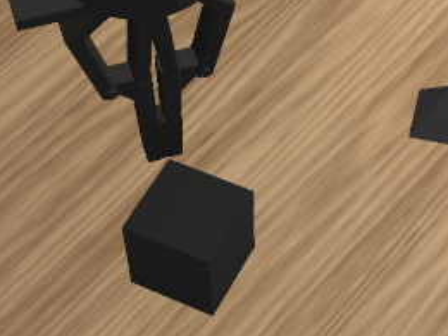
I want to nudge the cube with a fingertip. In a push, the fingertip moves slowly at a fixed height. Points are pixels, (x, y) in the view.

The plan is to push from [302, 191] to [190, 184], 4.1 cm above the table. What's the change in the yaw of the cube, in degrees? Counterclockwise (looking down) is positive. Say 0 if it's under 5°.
37
